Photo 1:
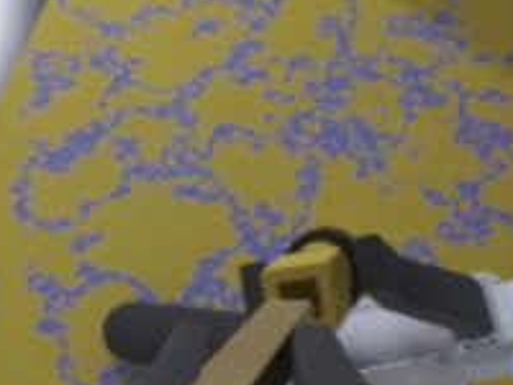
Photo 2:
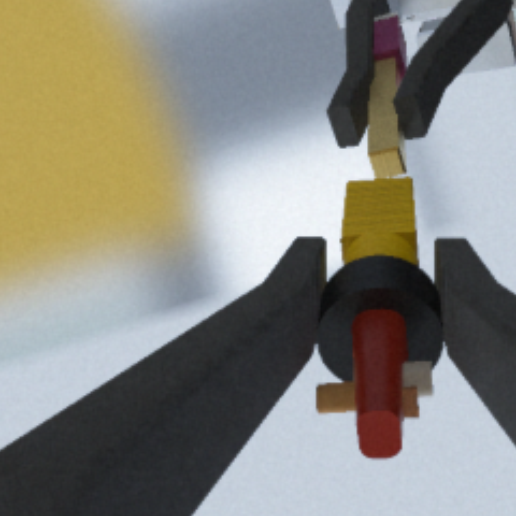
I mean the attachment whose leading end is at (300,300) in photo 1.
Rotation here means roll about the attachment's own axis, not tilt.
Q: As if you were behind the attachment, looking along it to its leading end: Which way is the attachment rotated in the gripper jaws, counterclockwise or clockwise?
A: counterclockwise
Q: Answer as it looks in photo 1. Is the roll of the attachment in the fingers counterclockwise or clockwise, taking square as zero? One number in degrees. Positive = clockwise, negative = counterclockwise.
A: 5
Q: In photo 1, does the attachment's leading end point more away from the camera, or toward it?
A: toward
